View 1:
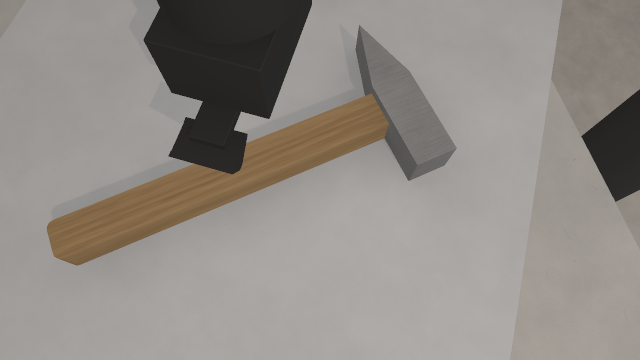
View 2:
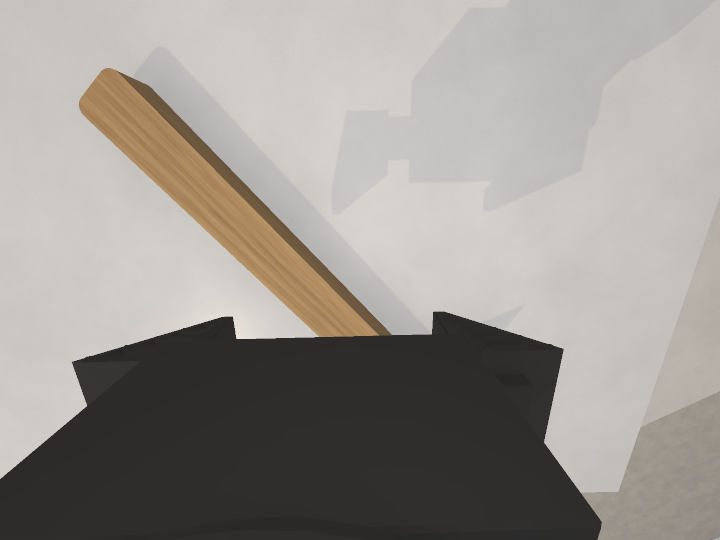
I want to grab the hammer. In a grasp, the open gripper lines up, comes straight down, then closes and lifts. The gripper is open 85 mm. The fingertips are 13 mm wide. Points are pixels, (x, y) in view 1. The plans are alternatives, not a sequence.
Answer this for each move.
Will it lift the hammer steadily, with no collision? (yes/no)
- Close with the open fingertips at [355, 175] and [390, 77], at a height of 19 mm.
no
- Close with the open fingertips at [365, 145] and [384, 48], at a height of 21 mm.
no
